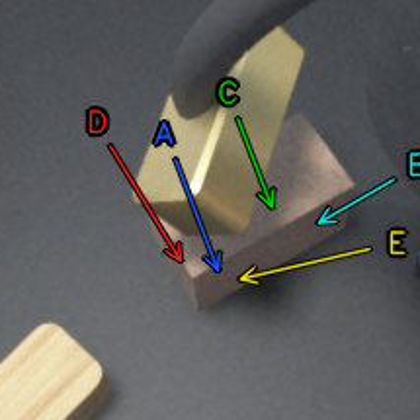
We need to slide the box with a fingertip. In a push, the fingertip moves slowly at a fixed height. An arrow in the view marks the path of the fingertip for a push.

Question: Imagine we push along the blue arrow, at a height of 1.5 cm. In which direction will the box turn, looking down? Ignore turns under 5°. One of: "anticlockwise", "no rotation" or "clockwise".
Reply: anticlockwise
